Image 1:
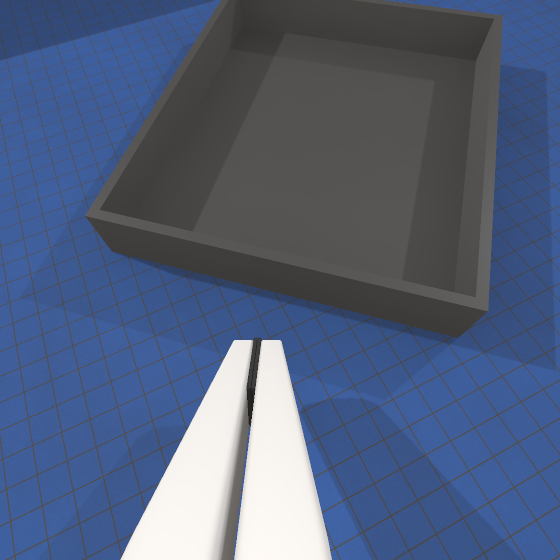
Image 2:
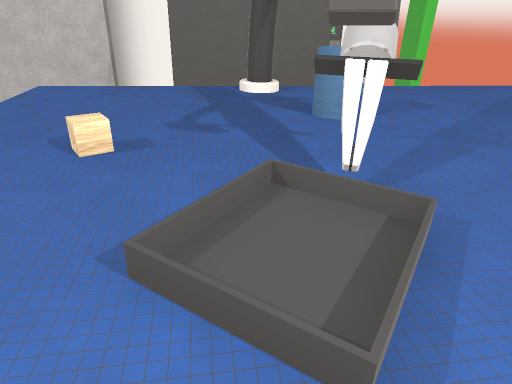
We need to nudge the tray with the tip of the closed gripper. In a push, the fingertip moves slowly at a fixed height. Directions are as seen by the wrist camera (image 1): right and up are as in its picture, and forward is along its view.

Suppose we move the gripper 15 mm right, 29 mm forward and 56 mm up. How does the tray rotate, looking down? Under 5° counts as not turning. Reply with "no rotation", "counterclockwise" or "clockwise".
no rotation

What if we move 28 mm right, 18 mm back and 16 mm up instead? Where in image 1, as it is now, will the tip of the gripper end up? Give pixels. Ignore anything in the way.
[359, 309]

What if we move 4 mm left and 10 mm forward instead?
[248, 348]

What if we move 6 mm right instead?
[277, 354]

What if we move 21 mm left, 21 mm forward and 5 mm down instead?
[205, 356]
